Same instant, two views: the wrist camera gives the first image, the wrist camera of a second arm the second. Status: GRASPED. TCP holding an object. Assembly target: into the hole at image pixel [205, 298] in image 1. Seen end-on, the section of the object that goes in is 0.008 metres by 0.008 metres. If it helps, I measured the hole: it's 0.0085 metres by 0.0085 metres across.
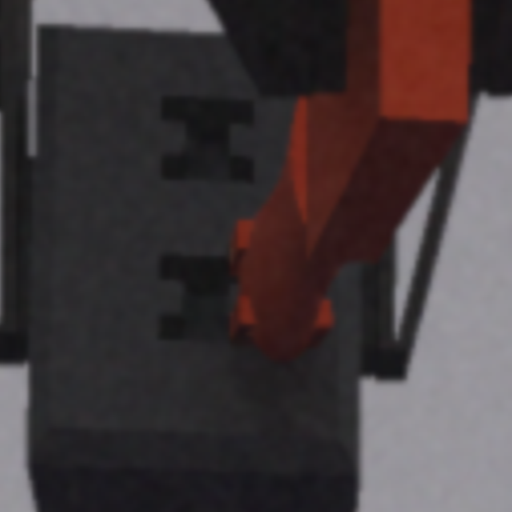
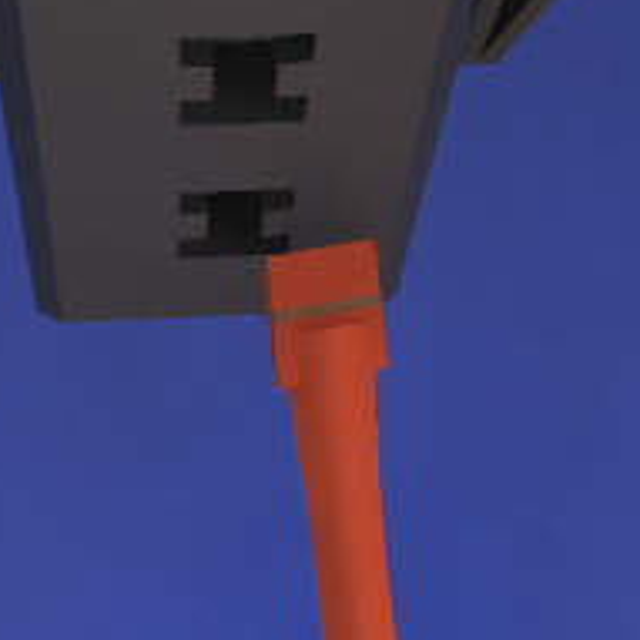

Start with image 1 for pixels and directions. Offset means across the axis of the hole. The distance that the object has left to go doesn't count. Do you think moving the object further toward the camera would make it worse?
Yes
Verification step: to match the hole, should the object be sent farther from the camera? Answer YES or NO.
YES
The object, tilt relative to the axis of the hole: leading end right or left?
Left
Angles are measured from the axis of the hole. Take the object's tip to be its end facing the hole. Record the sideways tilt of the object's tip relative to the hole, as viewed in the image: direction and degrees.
Left, 6°
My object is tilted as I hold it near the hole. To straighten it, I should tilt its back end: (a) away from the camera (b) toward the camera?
a
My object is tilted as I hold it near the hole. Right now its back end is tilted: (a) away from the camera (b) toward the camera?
b
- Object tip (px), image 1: (272, 299)
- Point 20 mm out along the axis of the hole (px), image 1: (200, 136)
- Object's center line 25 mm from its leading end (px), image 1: (313, 216)
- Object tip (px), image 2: (316, 254)
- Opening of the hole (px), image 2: (235, 224)
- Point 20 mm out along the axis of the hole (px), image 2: (247, 493)
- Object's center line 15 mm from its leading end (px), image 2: (339, 468)
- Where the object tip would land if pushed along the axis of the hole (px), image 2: (315, 230)
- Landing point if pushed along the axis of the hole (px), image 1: (272, 312)
